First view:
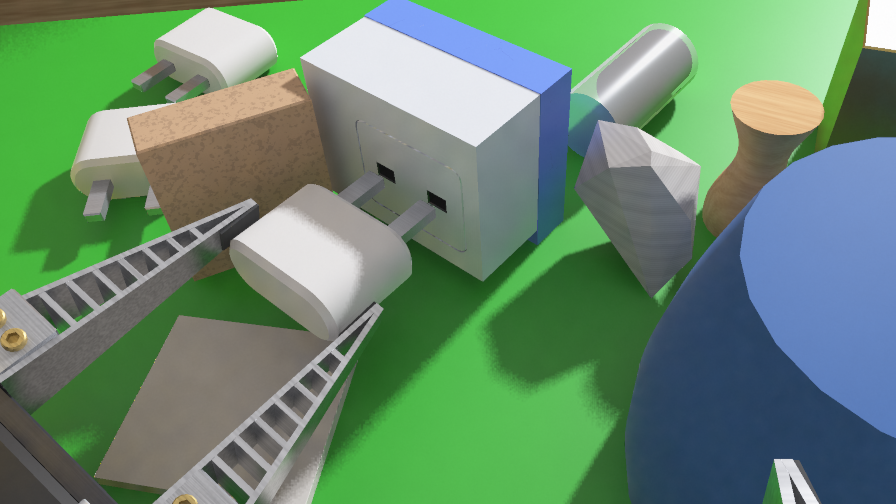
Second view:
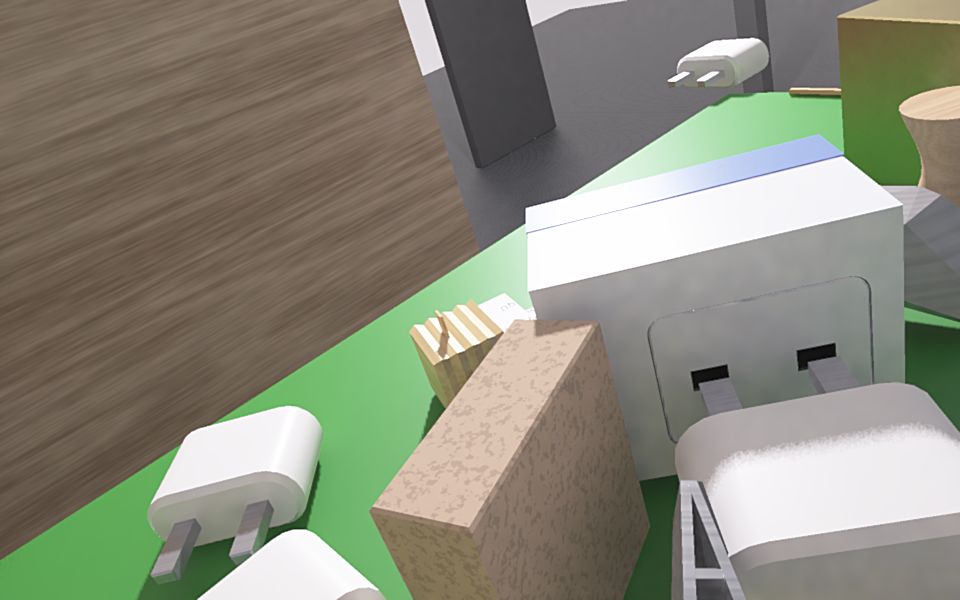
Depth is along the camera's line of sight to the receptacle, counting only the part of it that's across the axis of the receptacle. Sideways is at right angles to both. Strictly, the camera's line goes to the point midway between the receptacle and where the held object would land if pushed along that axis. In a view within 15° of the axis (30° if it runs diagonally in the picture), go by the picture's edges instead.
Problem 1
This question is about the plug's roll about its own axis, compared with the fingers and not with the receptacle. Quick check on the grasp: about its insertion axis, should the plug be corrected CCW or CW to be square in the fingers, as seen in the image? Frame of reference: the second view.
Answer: CW
